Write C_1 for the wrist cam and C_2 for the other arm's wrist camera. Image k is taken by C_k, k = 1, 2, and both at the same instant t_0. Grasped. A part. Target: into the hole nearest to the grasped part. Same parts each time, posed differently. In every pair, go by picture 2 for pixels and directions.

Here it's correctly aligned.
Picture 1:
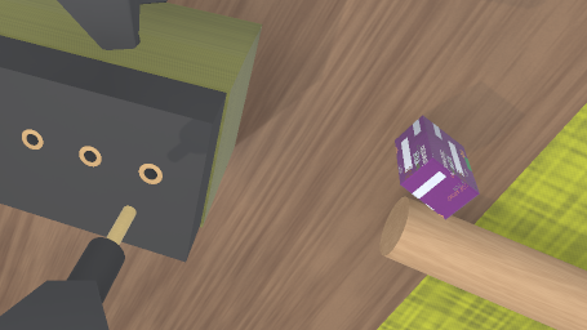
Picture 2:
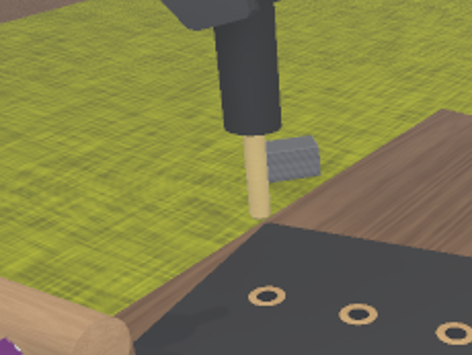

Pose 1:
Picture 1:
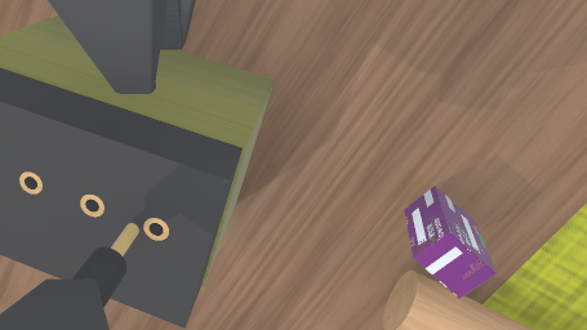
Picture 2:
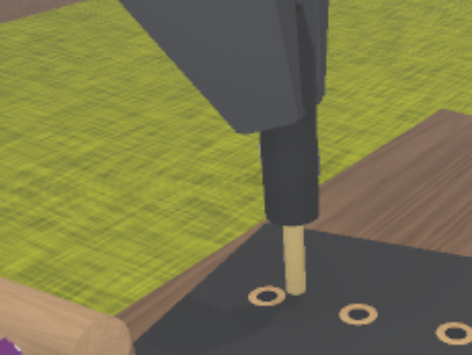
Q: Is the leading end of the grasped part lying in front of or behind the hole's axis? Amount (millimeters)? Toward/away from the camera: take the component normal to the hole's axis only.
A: In front, 2 mm

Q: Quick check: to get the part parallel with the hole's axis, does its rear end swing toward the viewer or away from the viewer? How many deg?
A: Away, 2 degrees

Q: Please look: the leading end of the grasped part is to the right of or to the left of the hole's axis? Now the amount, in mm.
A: Right, 6 mm
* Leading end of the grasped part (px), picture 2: (296, 291)
